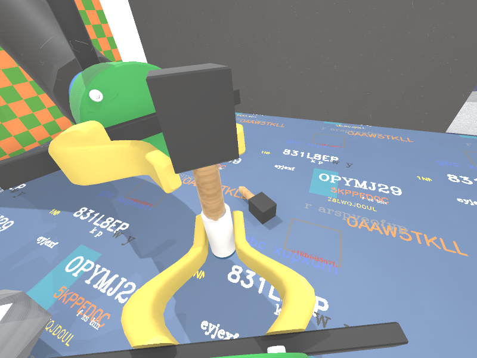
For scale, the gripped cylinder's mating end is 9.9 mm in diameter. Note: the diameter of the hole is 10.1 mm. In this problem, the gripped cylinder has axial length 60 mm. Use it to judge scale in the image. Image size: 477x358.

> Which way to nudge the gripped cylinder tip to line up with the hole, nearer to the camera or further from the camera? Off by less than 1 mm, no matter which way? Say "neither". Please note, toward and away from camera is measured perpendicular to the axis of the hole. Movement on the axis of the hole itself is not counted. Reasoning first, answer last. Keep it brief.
Tip at (215, 218), hole at (215, 211)
Gap along the axis ≈ 0.7 mm
Pushed straight in, it lands at (216, 219)
Its miss has a component of 8.0 px nearer to the camera
Scale that way ≈ 1.52 px/mm
Offset = 8.0 / 1.52 = 5.3 mm
So: Further

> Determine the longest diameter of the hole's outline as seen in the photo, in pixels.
21

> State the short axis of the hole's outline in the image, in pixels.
15

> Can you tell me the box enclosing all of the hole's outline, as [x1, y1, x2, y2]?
[205, 204, 226, 219]

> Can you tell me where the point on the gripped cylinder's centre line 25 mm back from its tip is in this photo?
(206, 172)

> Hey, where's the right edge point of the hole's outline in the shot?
(225, 209)

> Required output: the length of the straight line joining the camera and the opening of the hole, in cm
9.6 cm

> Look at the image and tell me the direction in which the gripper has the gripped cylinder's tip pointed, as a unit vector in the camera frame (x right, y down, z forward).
[0.08, 0.82, 0.56]

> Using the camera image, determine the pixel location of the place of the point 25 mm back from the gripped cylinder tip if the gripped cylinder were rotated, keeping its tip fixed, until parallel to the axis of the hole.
(204, 173)

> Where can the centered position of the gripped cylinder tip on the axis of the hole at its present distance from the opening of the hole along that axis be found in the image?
(215, 210)
